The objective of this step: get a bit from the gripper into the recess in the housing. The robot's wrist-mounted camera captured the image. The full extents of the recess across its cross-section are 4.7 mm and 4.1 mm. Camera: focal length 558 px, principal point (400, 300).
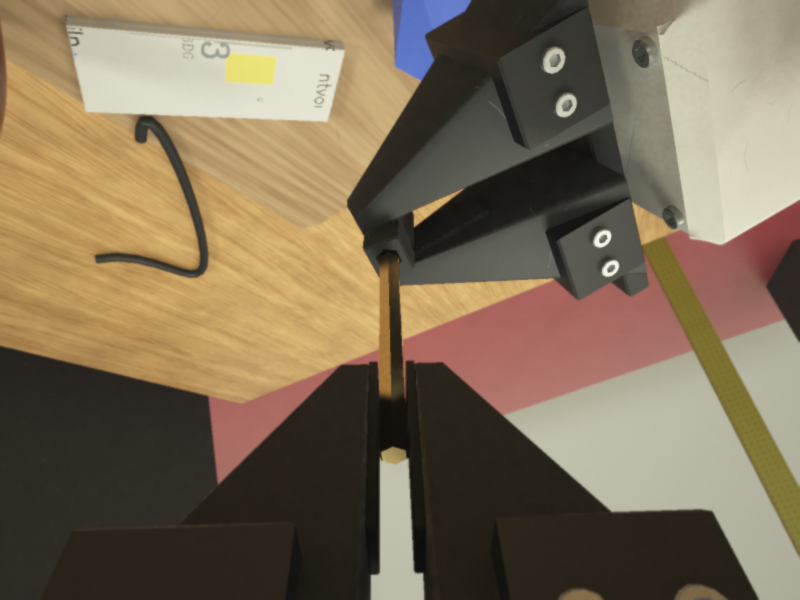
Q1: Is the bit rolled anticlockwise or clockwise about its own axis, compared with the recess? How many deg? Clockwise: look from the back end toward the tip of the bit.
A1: Clockwise, 18 degrees
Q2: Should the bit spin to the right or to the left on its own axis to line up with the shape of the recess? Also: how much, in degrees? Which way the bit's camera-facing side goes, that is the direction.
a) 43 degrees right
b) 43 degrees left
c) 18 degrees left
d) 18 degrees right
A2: c
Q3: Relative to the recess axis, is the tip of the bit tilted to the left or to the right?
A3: Left
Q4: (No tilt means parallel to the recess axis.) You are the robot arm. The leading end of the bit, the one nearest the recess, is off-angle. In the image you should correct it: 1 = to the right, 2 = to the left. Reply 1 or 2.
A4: 1
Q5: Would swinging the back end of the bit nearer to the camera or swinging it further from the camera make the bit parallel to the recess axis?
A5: Further
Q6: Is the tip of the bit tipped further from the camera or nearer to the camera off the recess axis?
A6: Further
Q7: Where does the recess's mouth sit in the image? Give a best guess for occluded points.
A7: (388, 259)
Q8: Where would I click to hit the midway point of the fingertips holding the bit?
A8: (392, 383)
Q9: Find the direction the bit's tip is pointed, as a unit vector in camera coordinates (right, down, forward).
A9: [-0.03, -0.60, 0.80]
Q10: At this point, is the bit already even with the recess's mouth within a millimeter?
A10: Yes
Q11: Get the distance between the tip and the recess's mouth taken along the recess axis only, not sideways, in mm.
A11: 0 mm
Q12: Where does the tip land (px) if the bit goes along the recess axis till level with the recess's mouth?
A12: (389, 259)
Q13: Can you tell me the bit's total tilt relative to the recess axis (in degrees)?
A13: 3 degrees
